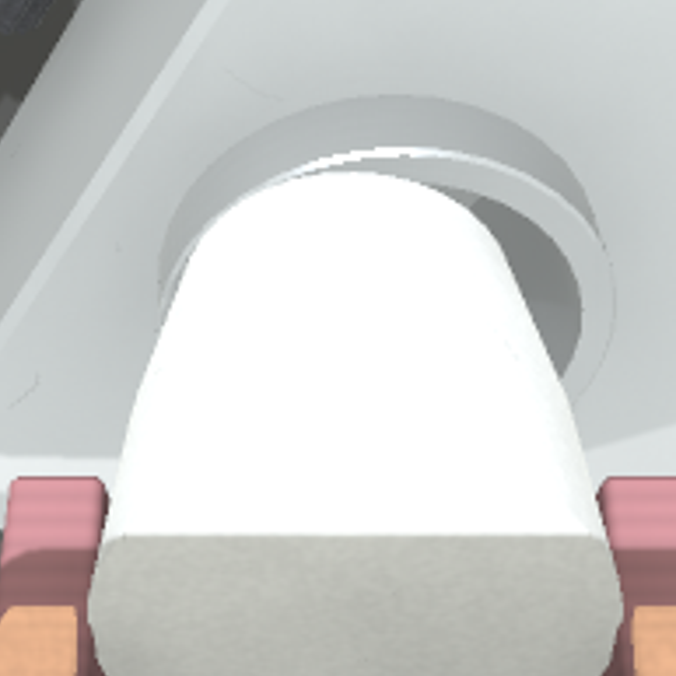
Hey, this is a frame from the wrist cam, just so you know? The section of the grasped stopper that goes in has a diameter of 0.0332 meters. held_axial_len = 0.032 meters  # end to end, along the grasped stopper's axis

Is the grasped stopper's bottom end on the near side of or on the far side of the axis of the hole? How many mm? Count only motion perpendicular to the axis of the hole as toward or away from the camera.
Near side, 5.4 mm
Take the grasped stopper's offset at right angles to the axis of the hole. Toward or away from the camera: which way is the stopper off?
Toward the camera
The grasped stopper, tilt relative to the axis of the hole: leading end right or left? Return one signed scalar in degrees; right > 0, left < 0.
3
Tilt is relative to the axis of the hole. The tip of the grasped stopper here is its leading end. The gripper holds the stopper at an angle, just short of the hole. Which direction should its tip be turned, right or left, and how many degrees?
Left, 3 degrees
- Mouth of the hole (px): (388, 337)
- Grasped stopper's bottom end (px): (347, 304)
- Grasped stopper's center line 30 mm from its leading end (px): (354, 605)
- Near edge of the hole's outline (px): (370, 184)
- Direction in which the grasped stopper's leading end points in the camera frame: [0.00, -0.61, 0.79]
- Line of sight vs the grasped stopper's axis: 42 degrees
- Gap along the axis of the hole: 1.0 mm
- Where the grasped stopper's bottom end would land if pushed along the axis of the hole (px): (346, 296)
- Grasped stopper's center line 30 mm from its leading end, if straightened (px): (381, 605)
